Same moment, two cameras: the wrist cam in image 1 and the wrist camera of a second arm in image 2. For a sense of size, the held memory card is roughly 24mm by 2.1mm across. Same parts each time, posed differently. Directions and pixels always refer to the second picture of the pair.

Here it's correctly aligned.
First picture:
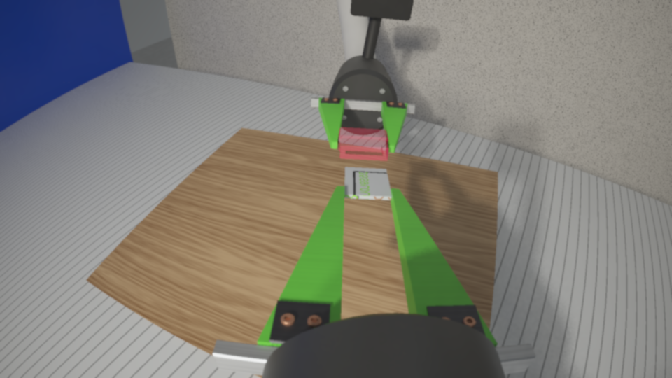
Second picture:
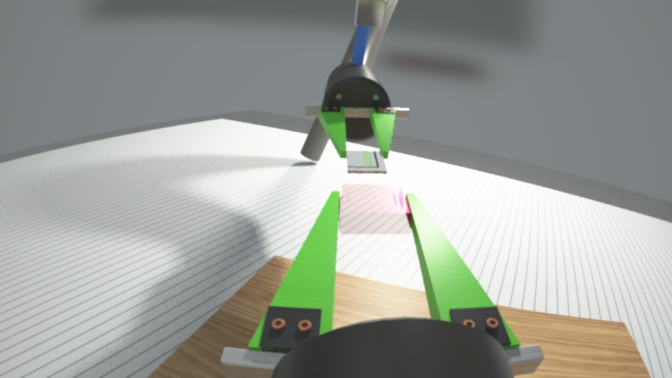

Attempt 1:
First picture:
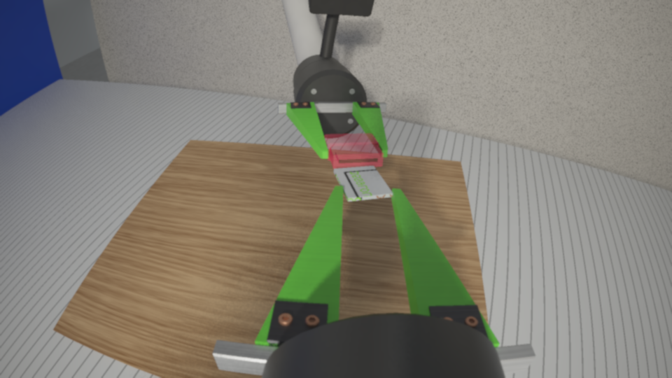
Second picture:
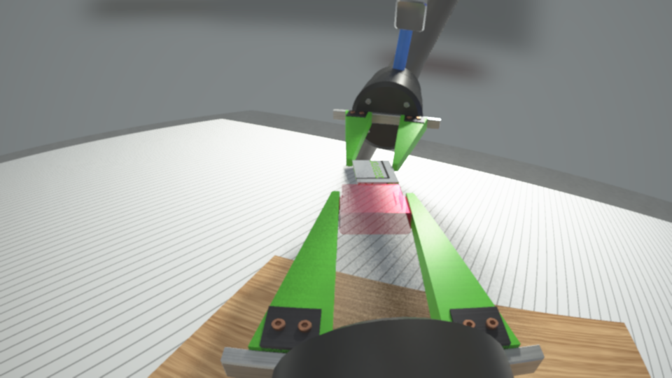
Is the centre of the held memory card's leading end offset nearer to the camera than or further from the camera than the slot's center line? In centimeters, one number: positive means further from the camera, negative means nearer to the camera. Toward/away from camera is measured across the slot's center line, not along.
0.14
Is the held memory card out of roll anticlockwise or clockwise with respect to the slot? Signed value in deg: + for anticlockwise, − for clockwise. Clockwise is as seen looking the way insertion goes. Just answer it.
1
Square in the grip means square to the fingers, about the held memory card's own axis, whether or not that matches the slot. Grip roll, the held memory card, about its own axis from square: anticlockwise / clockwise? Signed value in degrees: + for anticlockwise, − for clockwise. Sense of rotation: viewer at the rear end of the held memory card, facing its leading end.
0
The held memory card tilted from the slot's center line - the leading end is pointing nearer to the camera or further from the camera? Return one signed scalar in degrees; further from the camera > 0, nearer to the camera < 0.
0
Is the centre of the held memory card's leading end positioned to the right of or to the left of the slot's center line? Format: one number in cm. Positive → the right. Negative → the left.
0.50
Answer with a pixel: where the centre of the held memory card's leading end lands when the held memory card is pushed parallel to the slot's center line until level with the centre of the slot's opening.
[380, 192]

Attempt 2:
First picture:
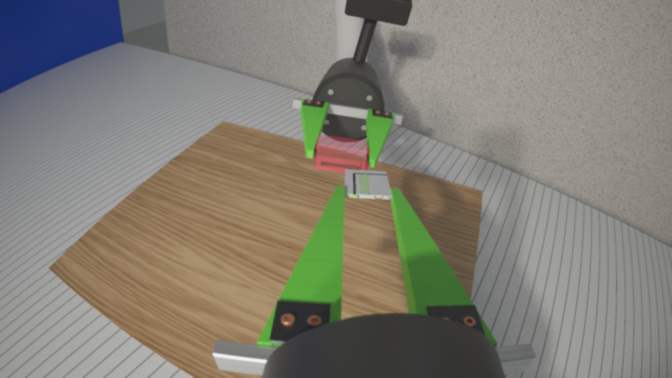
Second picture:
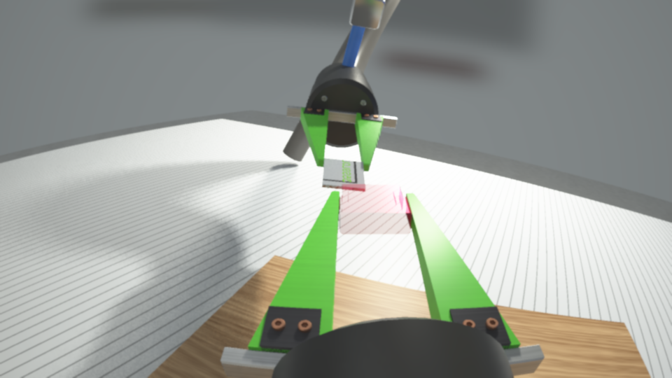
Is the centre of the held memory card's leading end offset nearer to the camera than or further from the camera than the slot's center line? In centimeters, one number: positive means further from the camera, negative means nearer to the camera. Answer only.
-0.18
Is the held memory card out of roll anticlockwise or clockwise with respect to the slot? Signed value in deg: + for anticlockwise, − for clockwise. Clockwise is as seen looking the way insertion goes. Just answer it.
6
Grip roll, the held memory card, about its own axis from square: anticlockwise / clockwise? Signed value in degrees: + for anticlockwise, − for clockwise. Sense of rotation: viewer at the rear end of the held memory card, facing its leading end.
0
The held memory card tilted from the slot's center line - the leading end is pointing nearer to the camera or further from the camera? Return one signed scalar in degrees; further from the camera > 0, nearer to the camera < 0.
3
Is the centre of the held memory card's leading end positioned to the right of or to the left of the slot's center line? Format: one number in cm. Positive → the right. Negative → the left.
-1.43
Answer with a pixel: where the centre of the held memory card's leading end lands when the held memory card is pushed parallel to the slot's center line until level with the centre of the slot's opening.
[343, 191]

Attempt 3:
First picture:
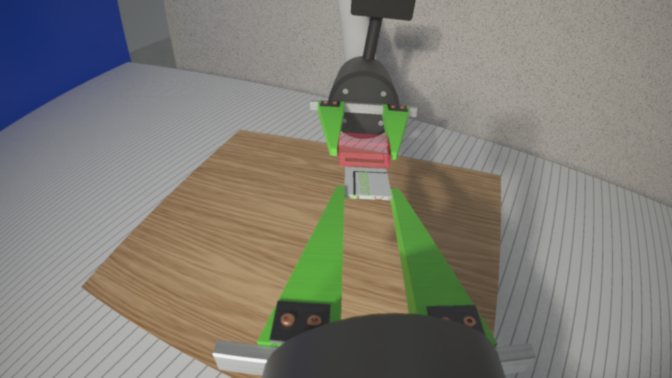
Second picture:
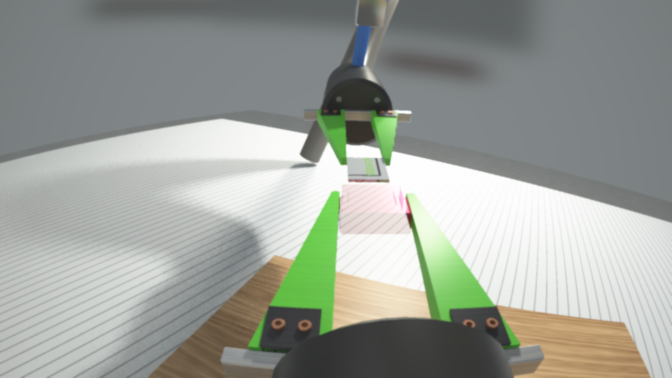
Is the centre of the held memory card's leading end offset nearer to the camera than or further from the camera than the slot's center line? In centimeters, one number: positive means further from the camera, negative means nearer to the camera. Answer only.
0.00
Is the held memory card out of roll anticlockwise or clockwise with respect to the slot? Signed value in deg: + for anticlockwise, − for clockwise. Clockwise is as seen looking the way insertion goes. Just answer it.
0
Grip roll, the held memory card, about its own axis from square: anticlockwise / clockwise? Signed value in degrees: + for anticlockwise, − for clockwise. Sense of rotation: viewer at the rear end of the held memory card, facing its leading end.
0
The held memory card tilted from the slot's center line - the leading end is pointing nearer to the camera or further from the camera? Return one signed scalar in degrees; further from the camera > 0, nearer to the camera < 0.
0
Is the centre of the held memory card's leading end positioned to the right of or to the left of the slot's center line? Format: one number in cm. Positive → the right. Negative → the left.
0.00
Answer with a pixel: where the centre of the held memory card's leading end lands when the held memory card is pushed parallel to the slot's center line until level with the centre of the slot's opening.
[370, 191]

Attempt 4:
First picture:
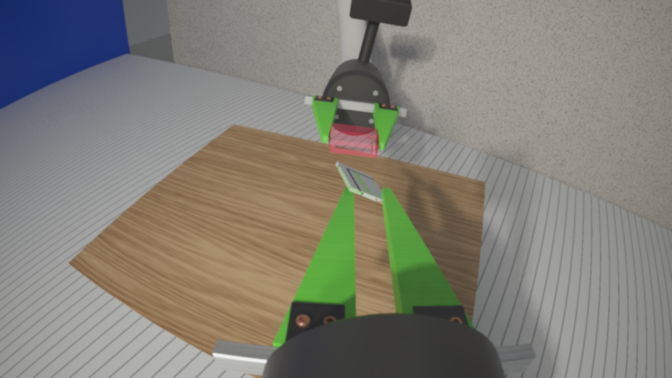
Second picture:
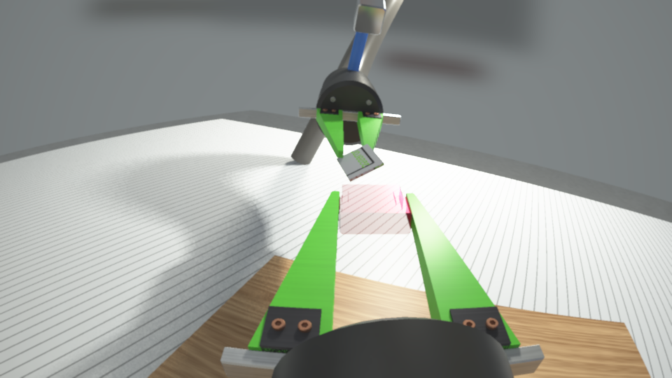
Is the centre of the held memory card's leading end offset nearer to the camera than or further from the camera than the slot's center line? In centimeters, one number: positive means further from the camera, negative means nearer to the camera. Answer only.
0.24
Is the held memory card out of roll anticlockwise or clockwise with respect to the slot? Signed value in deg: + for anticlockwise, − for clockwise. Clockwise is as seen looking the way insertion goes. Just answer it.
-23
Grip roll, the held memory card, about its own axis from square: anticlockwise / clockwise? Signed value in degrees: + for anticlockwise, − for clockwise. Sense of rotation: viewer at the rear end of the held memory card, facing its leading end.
-27
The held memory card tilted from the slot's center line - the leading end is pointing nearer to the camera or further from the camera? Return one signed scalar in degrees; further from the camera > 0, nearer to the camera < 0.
4
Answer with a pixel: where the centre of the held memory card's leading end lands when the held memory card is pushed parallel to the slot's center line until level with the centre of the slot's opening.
[370, 195]
